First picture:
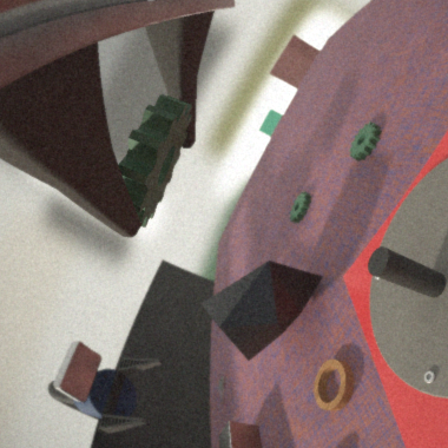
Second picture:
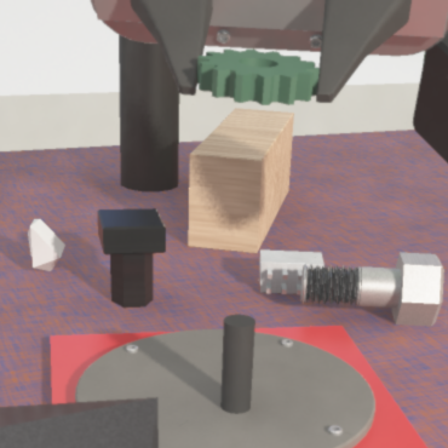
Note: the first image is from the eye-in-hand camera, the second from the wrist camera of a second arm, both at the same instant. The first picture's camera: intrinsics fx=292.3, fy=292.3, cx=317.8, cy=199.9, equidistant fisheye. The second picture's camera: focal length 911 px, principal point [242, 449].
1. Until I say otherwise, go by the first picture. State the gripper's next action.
Tilt the held gear's back end 4° up in the image, pivoting on its leading end. Shift the held gear 0.6 mm up in the image and 2.1 mm farther from the camera. Then slide it straight on.
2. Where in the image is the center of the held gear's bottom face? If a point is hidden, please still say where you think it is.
[166, 166]
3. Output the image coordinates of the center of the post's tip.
[377, 260]
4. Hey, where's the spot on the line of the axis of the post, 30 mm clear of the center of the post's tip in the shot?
[310, 231]
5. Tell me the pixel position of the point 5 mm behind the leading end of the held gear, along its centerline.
[151, 160]
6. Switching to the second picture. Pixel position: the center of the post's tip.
[239, 320]
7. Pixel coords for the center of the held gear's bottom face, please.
[256, 89]
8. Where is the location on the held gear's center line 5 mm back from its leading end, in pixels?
[257, 72]
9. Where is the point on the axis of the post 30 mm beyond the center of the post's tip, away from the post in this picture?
[243, 241]
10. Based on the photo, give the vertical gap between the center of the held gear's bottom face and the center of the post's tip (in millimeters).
80.6
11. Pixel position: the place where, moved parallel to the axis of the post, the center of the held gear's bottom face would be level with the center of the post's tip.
[245, 320]
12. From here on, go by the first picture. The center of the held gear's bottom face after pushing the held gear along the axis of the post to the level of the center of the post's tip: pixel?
[380, 263]
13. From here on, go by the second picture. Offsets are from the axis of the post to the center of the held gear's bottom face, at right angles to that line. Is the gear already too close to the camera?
No
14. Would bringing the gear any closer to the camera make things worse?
No
